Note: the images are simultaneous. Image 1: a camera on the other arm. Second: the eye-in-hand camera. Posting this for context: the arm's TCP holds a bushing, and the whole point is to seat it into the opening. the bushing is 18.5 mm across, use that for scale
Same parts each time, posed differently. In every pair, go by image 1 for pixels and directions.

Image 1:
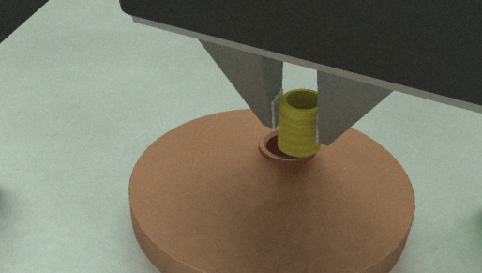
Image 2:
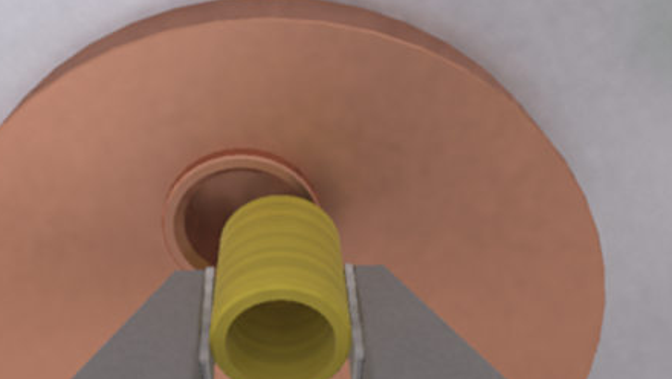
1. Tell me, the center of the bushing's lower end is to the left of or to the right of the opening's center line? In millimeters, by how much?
Right, 4.8 mm
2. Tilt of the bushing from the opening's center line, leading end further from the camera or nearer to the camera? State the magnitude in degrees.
Further, 1.3°
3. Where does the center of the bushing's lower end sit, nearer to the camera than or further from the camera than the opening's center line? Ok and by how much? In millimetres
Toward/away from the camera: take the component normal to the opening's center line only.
Nearer, 3.9 mm
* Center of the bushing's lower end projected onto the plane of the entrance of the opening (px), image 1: [298, 149]
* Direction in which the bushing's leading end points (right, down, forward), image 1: [0.04, 0.73, 0.68]

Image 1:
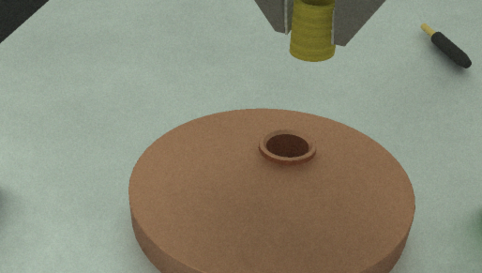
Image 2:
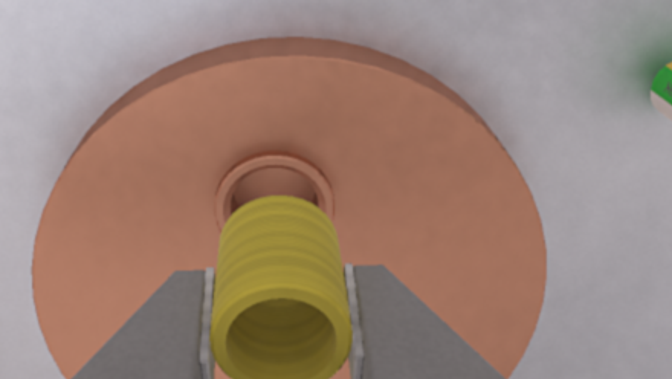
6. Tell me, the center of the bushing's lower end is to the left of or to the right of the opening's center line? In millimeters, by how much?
Right, 5.6 mm
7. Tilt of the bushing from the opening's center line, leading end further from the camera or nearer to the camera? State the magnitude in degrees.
Further, 1.1°
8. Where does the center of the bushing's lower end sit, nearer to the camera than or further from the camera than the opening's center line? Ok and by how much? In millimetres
Further, 13.6 mm
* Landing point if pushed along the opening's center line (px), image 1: [302, 127]
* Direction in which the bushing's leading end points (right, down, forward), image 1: [0.03, 0.73, 0.68]

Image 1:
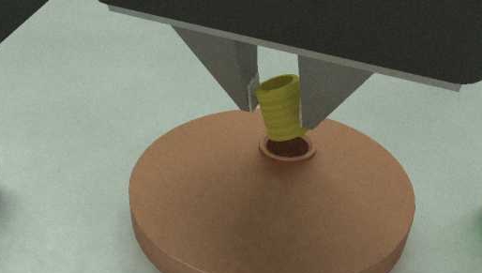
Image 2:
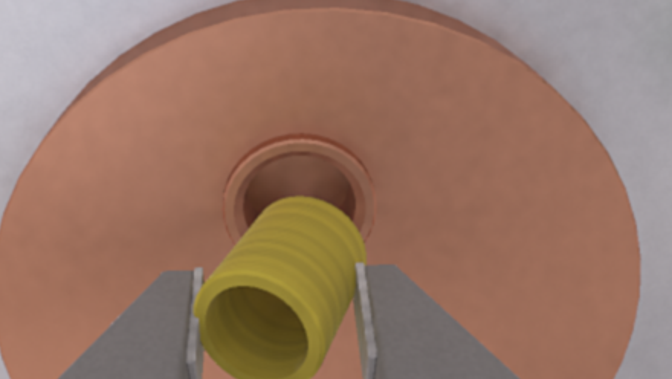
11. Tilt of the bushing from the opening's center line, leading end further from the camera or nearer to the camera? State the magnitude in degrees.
Nearer, 8.5°
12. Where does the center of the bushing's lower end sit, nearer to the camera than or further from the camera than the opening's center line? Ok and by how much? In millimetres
Nearer, 2.7 mm
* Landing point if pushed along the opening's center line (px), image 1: [287, 146]
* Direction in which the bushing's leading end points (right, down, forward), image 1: [0.32, 0.82, 0.48]

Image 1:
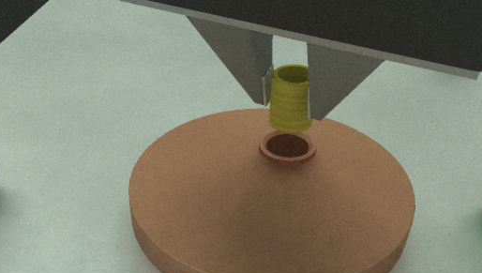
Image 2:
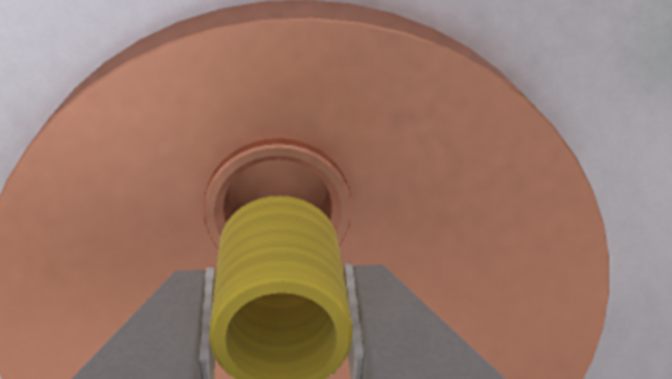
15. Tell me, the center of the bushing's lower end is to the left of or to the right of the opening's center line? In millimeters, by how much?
0.0 mm
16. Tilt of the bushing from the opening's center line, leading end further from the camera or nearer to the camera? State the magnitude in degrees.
0.0°
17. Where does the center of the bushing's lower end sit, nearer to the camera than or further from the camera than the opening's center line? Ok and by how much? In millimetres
0.0 mm
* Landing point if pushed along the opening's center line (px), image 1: [287, 143]
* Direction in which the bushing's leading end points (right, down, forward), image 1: [0.02, 0.74, 0.67]
